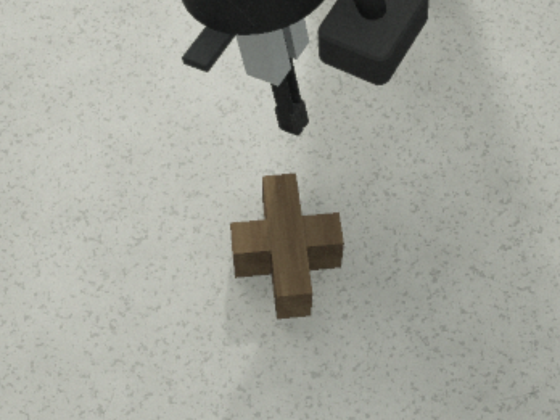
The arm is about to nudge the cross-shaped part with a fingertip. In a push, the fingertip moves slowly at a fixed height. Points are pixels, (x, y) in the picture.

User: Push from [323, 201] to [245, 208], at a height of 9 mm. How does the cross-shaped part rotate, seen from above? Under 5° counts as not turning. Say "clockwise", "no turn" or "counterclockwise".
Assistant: counterclockwise
